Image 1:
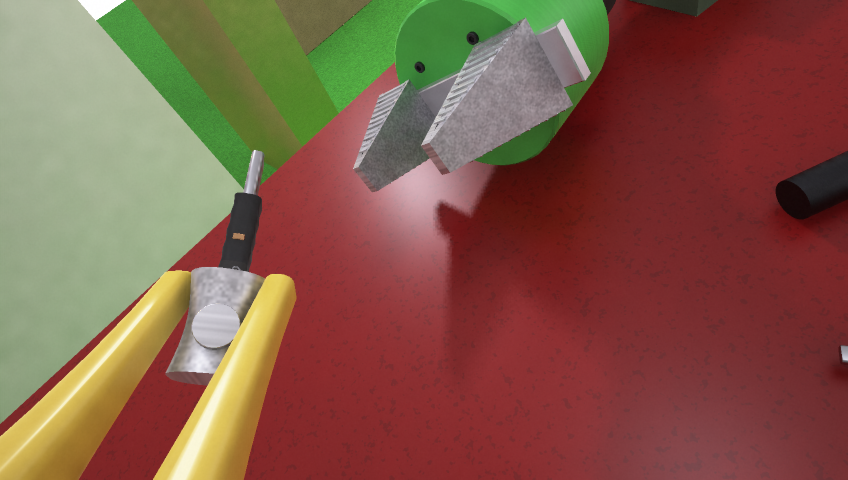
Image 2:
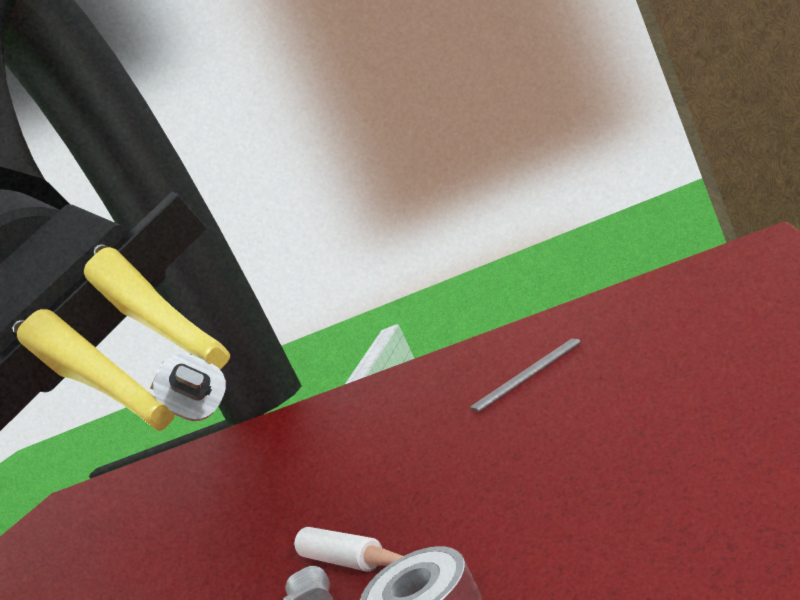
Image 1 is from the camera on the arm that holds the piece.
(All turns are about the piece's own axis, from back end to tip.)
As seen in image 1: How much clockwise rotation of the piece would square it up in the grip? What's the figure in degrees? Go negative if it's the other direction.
-17

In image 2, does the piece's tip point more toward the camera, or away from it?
Toward

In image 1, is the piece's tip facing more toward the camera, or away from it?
Away
